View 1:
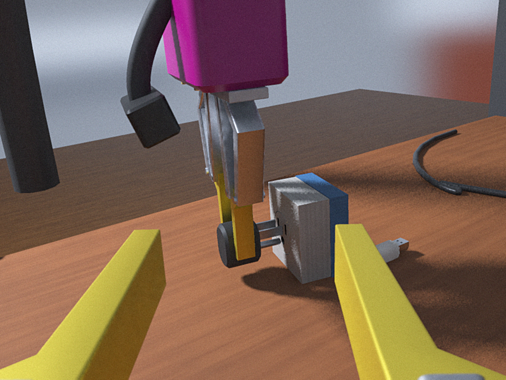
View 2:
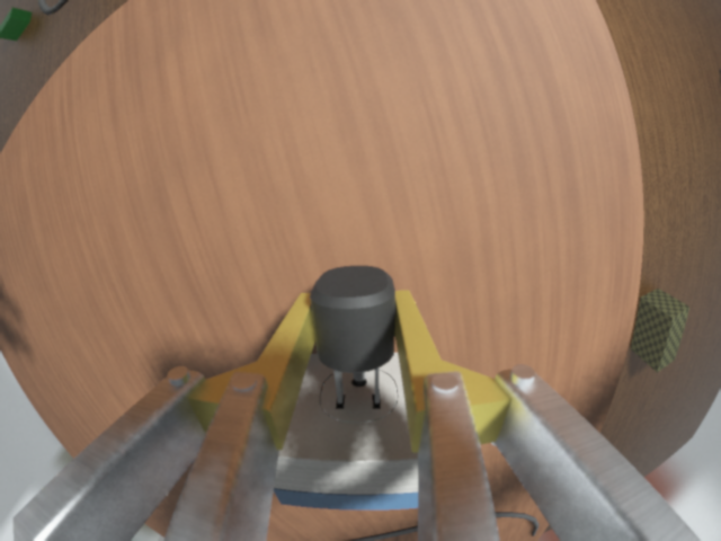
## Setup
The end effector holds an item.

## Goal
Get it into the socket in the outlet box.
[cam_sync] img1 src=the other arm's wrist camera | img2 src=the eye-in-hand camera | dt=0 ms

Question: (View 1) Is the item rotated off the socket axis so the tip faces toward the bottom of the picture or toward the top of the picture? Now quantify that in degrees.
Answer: 0°
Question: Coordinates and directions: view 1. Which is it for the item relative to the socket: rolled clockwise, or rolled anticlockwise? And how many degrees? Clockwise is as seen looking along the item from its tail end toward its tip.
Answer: 0°
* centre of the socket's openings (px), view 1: x=282, y=232
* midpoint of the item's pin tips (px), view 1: x=279, y=233
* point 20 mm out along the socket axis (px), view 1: x=255, y=238
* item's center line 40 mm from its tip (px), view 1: x=225, y=245
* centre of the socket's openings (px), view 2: x=358, y=392
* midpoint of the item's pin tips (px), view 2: x=359, y=388
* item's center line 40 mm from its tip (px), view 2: x=353, y=286
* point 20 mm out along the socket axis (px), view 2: x=356, y=348
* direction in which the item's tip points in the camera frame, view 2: [0.05, 0.95, 0.32]
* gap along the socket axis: 2.1 mm
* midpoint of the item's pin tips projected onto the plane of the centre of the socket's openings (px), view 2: x=359, y=392
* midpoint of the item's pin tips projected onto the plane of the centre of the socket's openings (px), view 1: x=282, y=232
